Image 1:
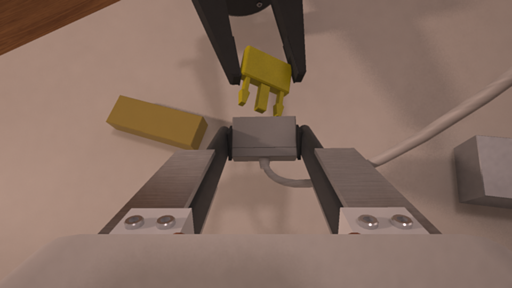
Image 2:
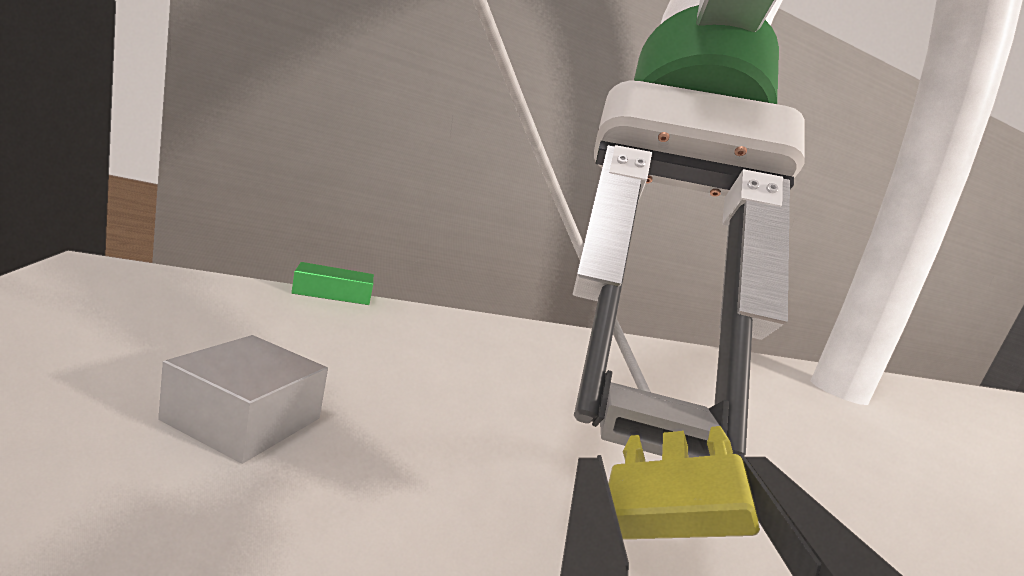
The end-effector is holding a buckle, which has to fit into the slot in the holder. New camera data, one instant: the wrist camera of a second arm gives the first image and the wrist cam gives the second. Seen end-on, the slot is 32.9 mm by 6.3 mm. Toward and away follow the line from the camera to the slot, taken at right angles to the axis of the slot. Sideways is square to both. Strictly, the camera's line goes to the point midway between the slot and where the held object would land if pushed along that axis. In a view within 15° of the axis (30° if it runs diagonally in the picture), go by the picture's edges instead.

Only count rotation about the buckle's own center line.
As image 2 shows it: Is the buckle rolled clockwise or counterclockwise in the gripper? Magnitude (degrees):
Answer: 16° counterclockwise
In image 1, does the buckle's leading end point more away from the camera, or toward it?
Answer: toward
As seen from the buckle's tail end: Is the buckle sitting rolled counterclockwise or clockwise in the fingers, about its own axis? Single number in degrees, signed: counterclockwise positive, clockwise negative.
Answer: 16
